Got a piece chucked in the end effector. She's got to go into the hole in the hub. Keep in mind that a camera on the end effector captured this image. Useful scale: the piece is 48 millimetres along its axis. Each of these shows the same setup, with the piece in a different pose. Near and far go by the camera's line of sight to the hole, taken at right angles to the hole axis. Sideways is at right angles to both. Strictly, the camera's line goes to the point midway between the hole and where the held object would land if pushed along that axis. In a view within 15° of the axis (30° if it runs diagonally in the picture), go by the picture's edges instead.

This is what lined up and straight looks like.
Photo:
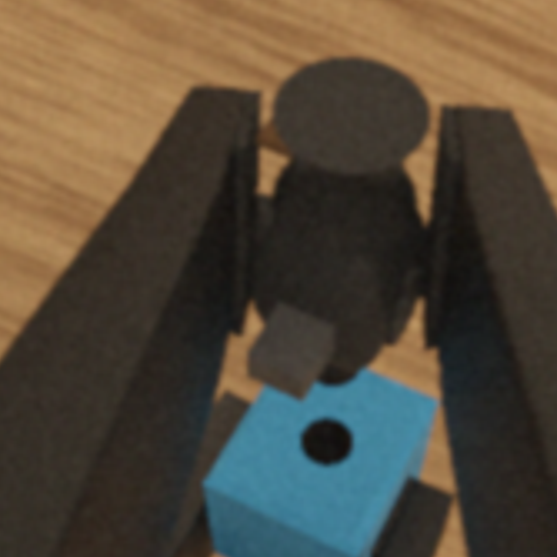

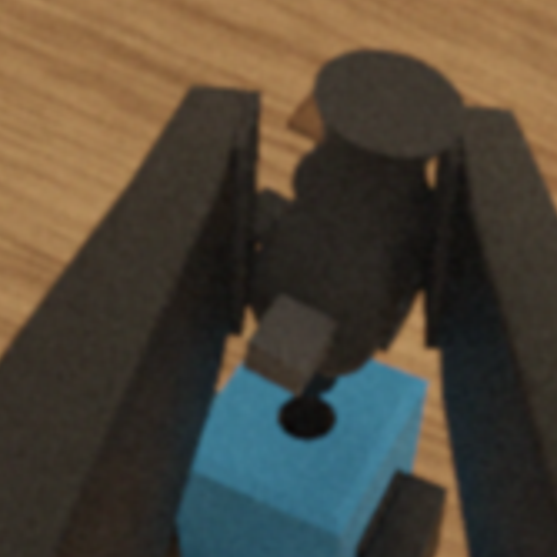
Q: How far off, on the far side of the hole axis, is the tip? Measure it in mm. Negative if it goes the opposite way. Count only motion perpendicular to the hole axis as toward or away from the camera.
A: -0.1
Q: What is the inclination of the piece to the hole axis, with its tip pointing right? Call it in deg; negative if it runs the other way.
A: -7.9
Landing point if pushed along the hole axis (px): (306, 417)

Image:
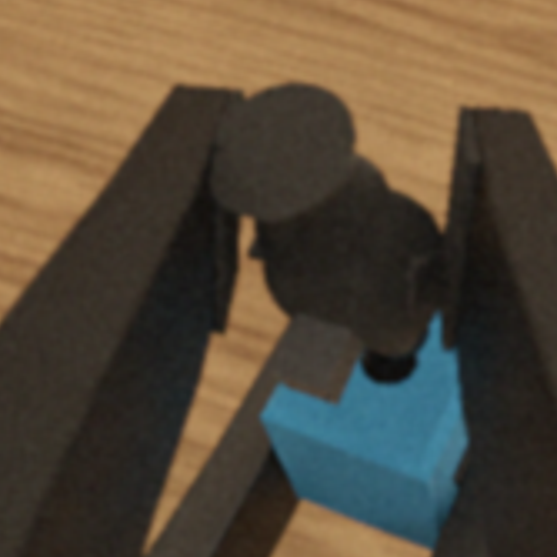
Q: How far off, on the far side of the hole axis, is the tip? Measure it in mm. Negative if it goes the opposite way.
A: 0.5
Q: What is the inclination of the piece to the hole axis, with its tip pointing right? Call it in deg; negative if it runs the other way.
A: 9.9
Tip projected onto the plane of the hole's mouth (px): (406, 352)

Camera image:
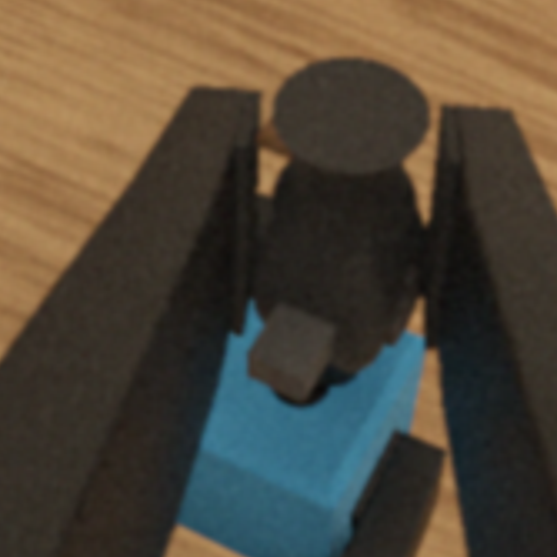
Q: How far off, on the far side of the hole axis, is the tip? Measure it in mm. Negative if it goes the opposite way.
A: 2.5
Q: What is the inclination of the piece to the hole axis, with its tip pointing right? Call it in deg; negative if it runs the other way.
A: 0.1
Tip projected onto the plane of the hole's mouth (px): (332, 367)

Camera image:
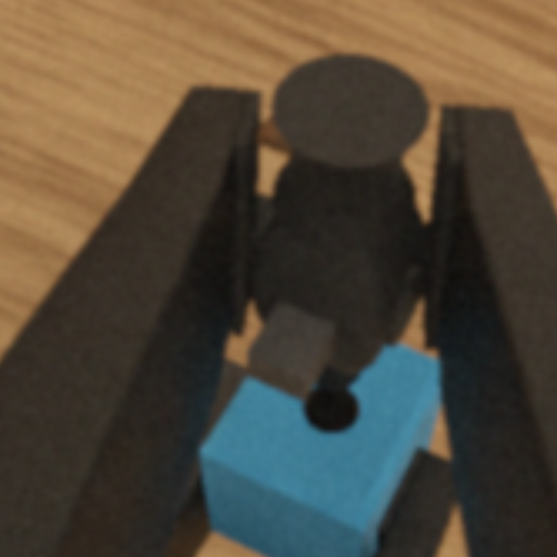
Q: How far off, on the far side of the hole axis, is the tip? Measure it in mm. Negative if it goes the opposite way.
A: 0.0
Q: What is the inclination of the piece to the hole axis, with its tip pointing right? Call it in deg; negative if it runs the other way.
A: 0.3
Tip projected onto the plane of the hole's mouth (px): (330, 408)

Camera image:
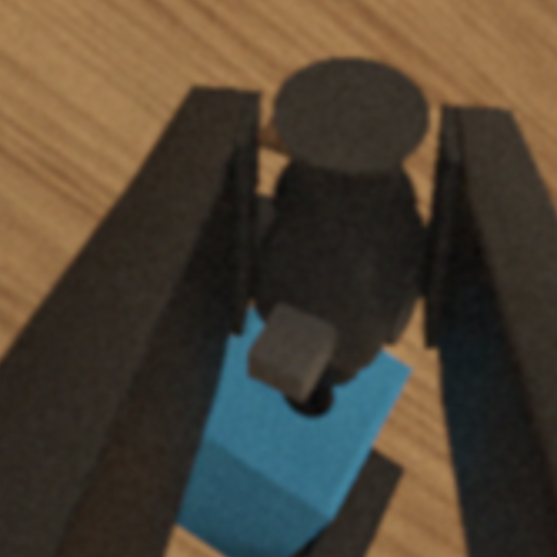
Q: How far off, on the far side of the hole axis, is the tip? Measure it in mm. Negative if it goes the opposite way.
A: -1.6
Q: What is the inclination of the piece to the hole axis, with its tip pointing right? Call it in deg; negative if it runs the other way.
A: 17.1
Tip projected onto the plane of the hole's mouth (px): (302, 399)
